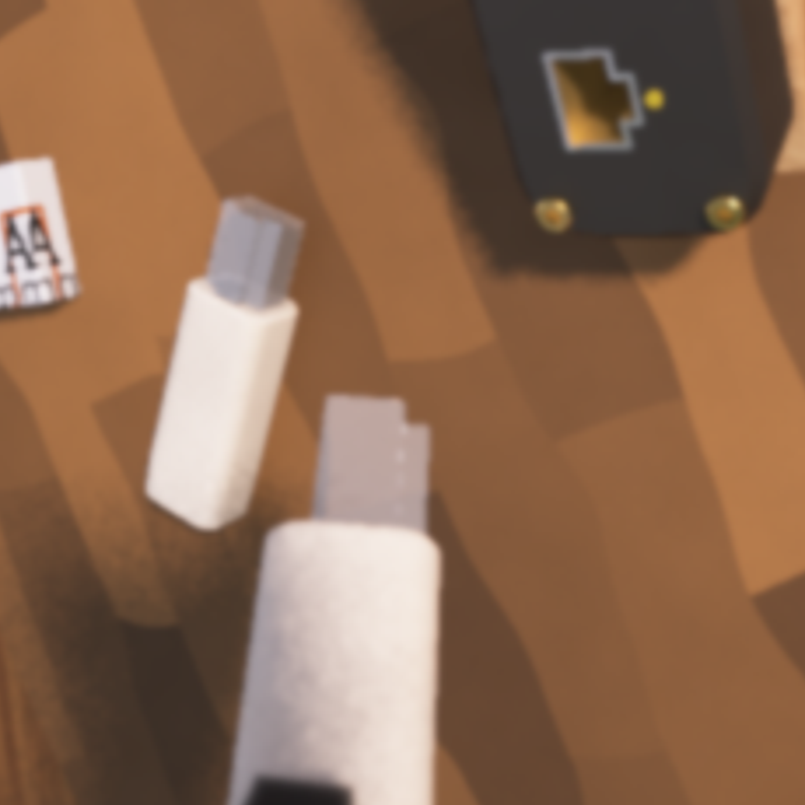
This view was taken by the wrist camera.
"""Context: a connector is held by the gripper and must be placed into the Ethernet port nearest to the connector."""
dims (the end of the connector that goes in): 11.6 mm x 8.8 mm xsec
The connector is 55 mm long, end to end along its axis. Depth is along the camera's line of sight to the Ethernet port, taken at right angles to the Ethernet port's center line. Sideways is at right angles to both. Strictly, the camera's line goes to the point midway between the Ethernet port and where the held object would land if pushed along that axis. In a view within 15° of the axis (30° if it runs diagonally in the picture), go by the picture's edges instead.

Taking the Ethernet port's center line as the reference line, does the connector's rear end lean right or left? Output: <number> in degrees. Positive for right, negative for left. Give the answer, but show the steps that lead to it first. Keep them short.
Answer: Tip at [365, 438]
30 mm back along its center line: [339, 736]
If it were straight, that would be at [190, 689]
The difference has a component of 148.4 px right
At about 13.69 px/mm, that's 148.4 / 13.69 = 10.8 mm
Its rear end leans asin(10.8 / 30) = 21° that way, so its tip points left
So: 21
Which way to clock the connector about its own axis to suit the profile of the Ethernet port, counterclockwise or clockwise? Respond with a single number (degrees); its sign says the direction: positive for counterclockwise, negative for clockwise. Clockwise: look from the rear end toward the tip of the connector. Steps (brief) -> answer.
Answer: Across its tip, its midline runs from [315, 434] to [416, 441]
Matched to the Ethernet port, that would run from [318, 444] to [413, 431]
So it's rolled about 19° clockwise
So: 19
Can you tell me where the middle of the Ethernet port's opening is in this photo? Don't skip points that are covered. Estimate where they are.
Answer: [587, 101]
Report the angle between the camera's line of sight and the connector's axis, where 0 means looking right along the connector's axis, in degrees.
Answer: 51°
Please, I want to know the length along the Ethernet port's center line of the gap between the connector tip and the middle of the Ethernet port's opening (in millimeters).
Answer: 61.3 mm
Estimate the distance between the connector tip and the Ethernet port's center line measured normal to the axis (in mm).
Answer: 0.1 mm
